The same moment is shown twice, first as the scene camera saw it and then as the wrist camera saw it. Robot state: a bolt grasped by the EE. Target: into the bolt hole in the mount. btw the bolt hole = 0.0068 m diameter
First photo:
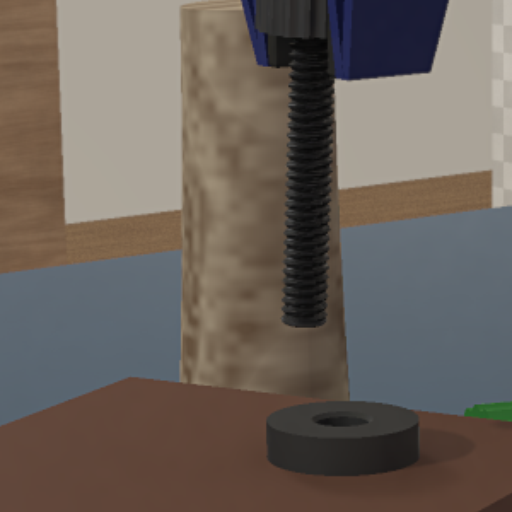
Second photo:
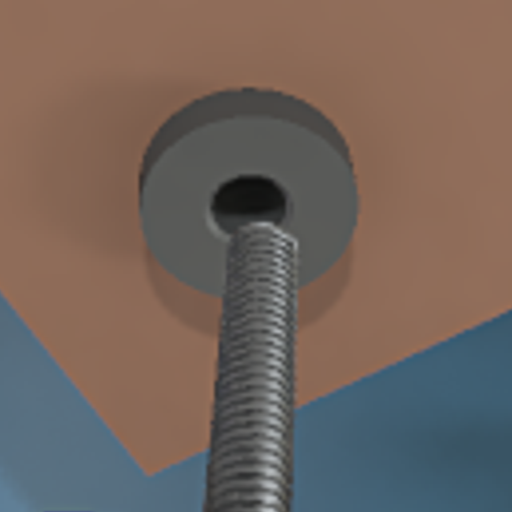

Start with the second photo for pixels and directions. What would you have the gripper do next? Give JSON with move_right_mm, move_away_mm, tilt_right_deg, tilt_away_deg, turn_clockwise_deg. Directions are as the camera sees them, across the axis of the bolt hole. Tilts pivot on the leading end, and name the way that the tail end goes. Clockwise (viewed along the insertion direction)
{"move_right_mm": -0.9, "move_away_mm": 5.2, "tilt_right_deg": 5, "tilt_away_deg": 0, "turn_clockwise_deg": 0}
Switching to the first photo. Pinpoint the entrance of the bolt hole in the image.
[342, 418]
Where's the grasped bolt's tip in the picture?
[303, 321]
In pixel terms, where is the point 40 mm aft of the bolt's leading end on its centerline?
[314, 14]
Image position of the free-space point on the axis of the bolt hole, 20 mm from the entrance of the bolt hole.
[340, 269]
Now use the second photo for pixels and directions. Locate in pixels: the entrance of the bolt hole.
[249, 211]
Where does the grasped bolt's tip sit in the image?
[263, 249]
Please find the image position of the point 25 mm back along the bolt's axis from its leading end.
[250, 457]
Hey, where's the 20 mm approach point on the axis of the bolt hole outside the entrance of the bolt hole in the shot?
[262, 349]
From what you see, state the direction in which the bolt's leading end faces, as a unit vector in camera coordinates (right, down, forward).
[0.10, -0.50, 0.86]
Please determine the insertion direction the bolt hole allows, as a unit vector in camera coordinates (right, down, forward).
[0.01, -0.50, 0.87]
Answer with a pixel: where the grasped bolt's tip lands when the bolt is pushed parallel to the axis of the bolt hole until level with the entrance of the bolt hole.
[254, 161]
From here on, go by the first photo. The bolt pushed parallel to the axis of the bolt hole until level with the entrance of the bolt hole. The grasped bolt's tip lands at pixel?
[305, 423]
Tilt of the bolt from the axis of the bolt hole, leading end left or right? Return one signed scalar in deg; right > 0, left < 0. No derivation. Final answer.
-2.8
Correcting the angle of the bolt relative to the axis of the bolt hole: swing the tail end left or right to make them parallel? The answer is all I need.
Left
